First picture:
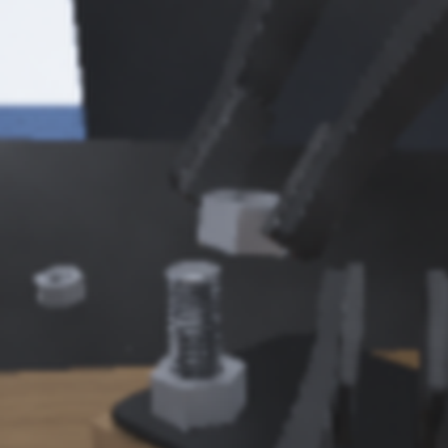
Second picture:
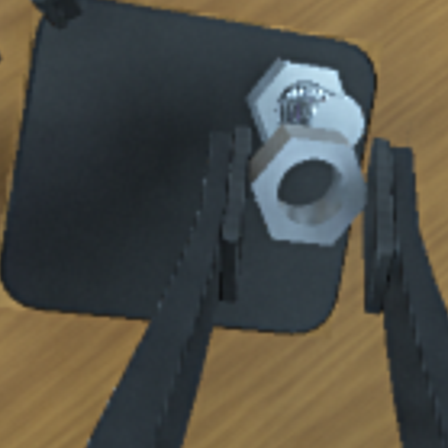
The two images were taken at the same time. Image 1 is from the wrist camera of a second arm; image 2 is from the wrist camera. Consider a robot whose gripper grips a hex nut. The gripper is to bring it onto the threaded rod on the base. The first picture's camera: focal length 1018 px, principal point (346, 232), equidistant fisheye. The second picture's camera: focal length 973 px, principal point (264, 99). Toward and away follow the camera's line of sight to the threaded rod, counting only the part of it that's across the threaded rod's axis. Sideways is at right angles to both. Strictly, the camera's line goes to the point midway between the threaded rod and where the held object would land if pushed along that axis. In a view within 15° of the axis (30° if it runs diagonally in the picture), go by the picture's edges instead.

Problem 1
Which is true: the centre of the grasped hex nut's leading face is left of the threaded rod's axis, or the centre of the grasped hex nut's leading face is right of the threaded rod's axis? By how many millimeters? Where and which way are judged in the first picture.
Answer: Right, 10.1 mm
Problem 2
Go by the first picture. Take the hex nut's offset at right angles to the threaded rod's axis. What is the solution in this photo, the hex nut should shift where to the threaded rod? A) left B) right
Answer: A
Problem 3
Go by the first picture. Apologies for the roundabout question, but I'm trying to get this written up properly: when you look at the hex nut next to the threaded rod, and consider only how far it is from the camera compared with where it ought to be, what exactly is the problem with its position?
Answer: It's too far from the camera
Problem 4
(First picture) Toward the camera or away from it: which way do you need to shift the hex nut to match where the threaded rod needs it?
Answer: Toward
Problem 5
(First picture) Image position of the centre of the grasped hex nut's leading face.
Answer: (246, 244)
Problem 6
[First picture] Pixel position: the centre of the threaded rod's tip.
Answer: (192, 269)
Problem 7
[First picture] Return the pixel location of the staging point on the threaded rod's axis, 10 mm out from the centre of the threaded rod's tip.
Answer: (190, 217)
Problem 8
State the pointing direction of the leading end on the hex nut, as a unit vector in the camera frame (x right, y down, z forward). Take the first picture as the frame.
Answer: [-0.13, 0.97, 0.20]
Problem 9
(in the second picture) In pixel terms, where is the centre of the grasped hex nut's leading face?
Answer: (301, 174)
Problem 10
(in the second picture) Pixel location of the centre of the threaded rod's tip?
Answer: (337, 124)
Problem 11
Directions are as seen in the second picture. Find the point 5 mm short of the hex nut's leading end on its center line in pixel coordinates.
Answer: (307, 184)
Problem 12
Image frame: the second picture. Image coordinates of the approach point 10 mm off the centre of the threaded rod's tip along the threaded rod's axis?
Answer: (356, 133)
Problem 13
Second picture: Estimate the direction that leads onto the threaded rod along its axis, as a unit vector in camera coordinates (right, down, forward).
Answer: [-0.22, -0.11, 0.97]
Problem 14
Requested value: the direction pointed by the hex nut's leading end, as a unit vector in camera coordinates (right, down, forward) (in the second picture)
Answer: [-0.15, -0.24, 0.96]
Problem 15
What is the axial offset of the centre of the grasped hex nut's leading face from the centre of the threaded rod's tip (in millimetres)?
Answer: 4.1 mm
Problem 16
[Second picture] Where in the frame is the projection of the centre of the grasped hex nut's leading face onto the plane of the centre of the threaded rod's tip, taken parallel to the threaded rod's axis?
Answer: (294, 170)
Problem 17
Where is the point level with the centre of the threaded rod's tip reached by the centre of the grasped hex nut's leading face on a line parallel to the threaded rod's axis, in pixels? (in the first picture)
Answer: (246, 265)
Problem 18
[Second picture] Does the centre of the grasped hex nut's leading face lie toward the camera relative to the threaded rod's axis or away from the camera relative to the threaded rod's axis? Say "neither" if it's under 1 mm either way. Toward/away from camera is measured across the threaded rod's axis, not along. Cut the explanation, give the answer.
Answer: Toward
